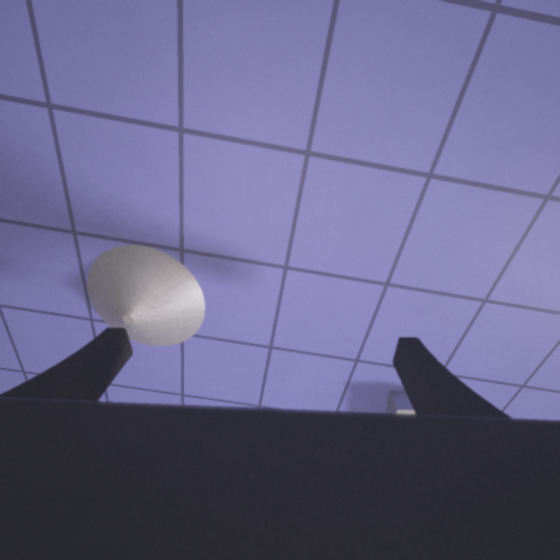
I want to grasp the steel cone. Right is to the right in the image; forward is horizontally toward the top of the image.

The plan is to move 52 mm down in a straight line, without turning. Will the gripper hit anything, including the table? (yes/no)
yes
